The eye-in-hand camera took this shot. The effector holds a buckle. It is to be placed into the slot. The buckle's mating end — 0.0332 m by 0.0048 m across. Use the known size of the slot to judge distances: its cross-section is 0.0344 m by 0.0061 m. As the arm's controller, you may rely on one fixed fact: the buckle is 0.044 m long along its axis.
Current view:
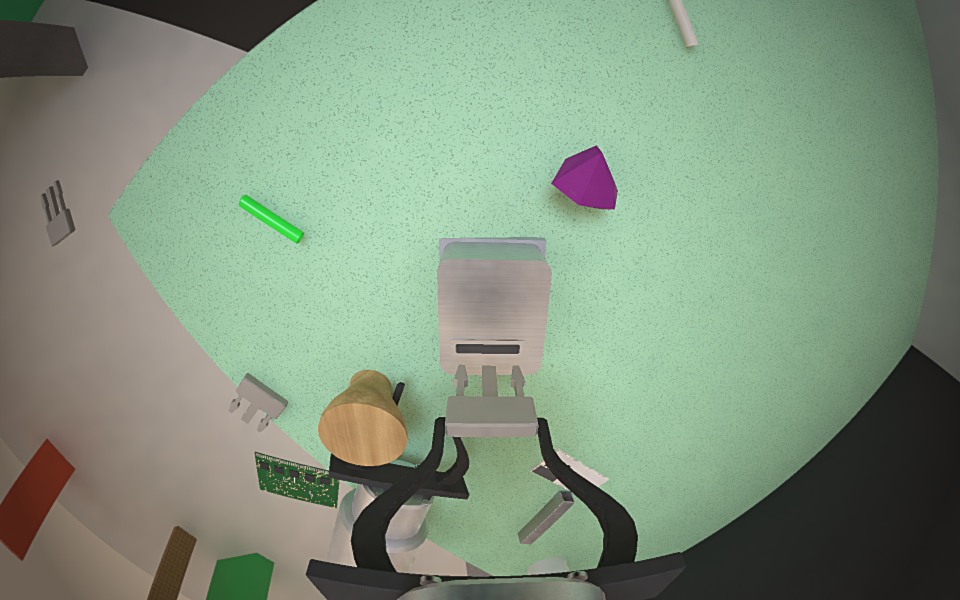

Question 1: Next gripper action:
It's lined up and straight, so slide it straight in.
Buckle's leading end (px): [488, 369]
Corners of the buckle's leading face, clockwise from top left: [458, 364], [519, 365], [518, 373], [458, 372]
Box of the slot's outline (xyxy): [455, 343, 520, 354]
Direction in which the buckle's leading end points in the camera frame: [-0.01, -0.42, 0.91]
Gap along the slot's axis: 18.4 mm
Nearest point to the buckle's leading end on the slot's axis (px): [488, 369]
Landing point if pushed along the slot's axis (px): [487, 349]
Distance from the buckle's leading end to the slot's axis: 0.0 mm
